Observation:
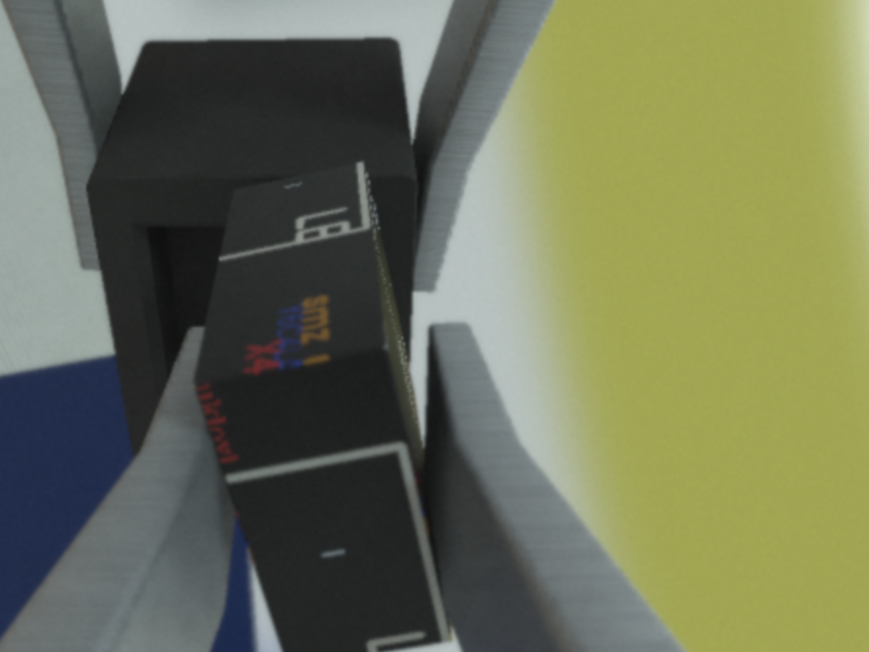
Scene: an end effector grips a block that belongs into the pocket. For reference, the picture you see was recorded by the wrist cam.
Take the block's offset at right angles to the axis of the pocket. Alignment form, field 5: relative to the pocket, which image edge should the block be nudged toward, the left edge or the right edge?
Left edge
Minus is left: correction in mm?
-15.6 mm
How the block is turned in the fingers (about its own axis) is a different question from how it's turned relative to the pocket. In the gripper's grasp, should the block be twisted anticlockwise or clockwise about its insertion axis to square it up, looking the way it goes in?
Clockwise
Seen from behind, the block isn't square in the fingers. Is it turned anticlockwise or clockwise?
anticlockwise
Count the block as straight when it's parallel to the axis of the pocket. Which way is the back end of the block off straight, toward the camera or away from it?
Toward the camera, by 9.1°.
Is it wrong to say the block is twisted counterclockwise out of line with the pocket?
No
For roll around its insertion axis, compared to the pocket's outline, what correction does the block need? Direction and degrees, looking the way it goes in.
Clockwise 11.8°
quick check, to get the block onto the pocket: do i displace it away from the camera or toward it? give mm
away from the camera, 15.9 mm
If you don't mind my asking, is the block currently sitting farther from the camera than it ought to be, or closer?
closer
